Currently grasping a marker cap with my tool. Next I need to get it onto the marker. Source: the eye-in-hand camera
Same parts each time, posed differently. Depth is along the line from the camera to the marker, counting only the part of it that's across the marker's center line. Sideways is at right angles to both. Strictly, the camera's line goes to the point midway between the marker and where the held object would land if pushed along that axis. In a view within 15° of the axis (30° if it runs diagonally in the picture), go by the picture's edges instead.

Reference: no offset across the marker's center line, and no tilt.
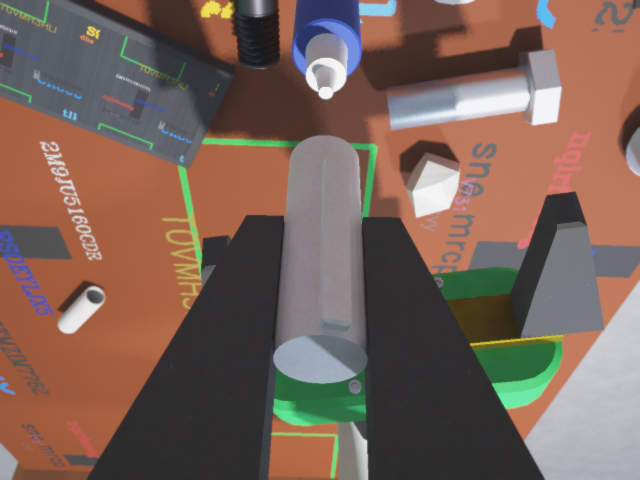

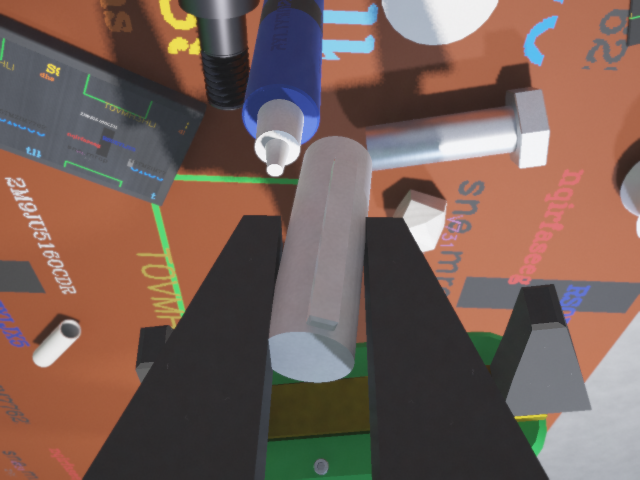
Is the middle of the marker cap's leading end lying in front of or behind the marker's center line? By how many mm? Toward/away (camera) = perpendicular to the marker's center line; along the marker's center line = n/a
In front, 4.0 mm
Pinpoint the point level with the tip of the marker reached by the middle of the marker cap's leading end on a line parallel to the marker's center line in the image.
(337, 160)
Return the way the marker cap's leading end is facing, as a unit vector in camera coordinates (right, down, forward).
[0.12, -0.72, 0.68]

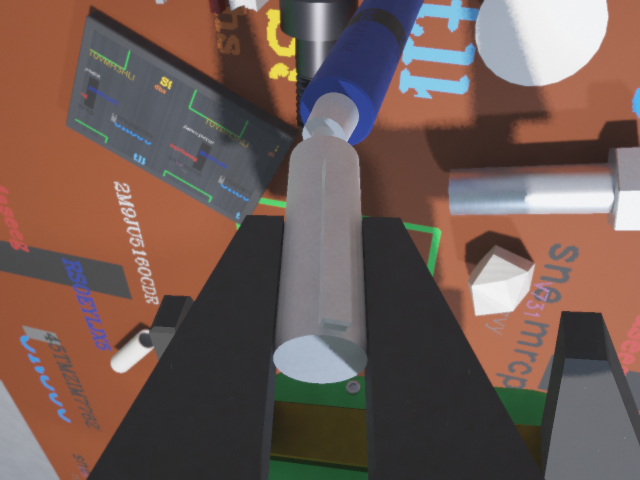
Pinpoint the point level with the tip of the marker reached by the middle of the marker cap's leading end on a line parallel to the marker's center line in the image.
(326, 157)
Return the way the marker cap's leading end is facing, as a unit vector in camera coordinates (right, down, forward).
[0.02, -0.73, 0.68]

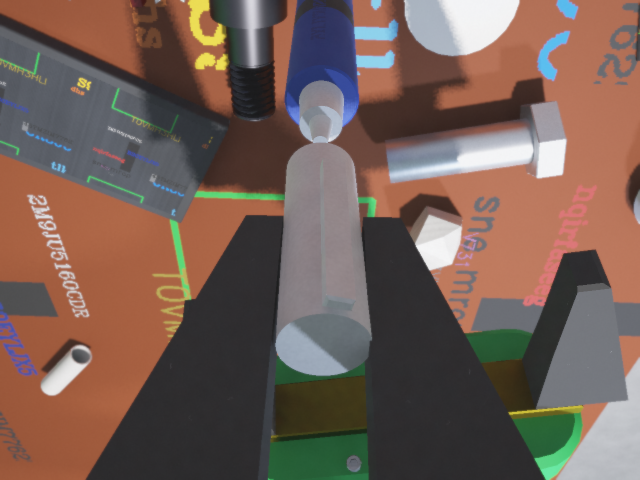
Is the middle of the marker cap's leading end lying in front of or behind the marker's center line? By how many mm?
Behind, 1.7 mm
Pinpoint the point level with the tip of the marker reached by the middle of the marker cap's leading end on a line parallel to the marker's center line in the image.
(321, 148)
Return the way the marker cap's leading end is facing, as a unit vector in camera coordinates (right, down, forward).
[-0.01, -0.64, 0.77]

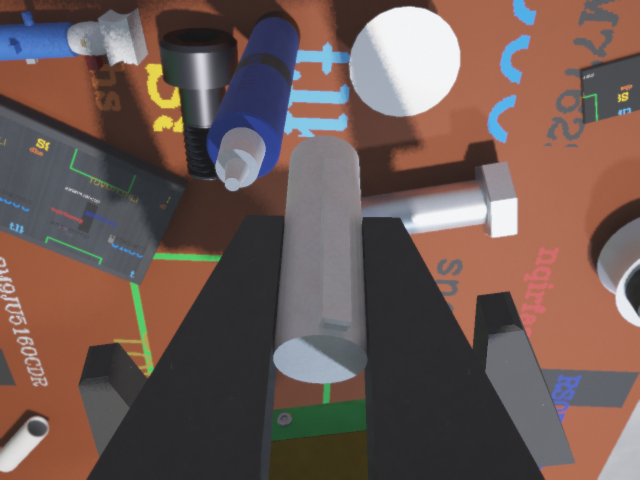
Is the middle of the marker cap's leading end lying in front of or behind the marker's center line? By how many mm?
In front, 11.6 mm
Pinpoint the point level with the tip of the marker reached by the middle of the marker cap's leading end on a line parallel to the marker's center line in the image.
(324, 156)
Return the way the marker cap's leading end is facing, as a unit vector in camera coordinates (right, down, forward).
[0.02, -0.73, 0.68]
